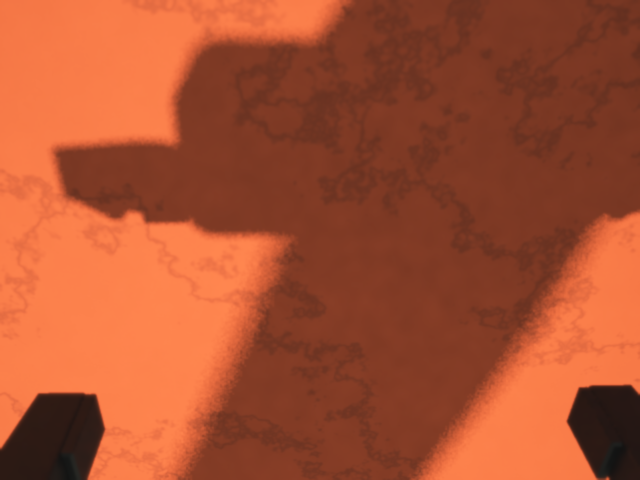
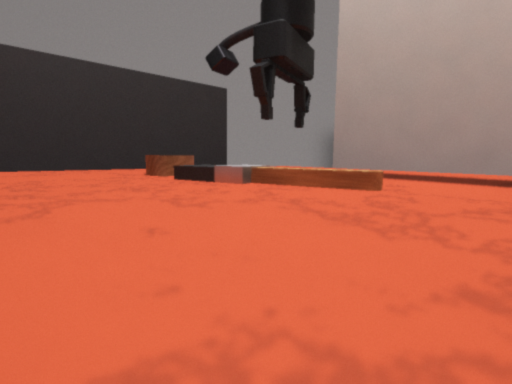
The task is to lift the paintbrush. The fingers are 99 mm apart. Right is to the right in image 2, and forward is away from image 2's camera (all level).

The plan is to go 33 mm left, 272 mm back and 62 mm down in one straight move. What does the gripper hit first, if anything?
The paintbrush
